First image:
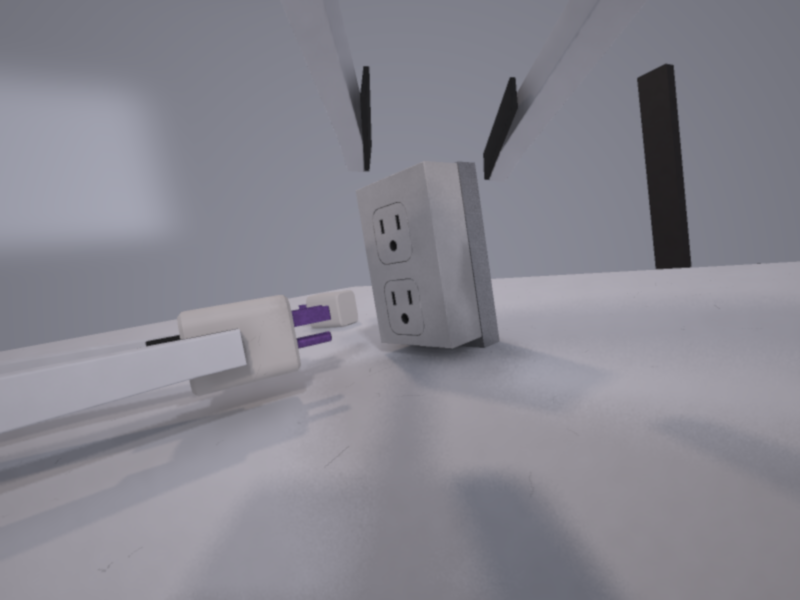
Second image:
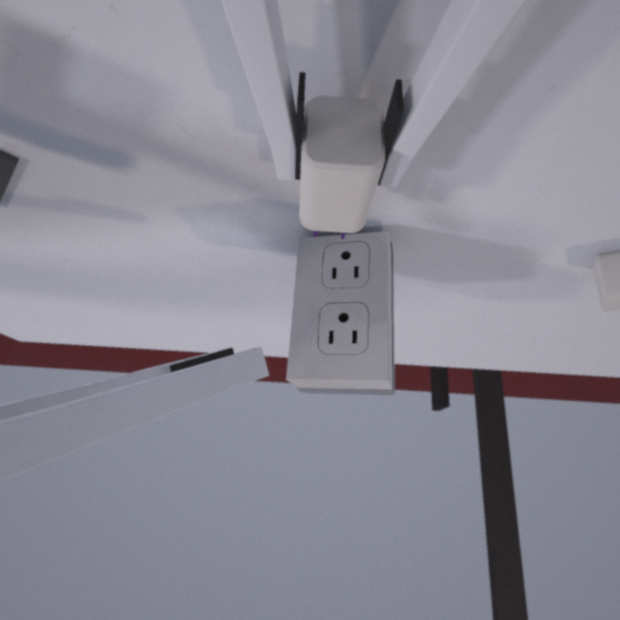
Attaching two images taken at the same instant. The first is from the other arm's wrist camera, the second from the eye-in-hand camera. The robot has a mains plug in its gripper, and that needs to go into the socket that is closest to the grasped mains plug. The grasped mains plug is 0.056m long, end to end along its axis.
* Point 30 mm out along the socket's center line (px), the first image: [357, 319]
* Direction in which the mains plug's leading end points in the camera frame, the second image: [-0.05, 0.35, 0.93]
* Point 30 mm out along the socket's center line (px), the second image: [335, 236]
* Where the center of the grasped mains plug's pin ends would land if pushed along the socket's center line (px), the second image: [345, 267]
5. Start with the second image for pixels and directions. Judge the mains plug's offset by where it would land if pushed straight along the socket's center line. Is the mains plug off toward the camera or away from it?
toward
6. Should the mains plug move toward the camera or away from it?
away
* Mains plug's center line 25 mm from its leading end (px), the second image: [334, 189]
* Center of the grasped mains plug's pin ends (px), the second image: [329, 223]
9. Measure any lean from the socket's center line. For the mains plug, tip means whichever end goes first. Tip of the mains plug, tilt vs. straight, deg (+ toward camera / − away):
-6°
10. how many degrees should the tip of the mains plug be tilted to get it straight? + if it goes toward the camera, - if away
+6°
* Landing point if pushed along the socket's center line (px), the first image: [402, 303]
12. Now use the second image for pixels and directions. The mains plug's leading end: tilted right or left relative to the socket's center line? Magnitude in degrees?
Left, 16°
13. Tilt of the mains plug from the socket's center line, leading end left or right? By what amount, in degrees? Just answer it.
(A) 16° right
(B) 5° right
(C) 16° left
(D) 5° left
C
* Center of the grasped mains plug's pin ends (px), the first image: [328, 323]
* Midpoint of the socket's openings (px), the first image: [403, 307]
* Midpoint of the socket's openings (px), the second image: [345, 264]
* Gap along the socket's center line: 45.4 mm
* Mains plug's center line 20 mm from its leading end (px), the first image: [282, 332]
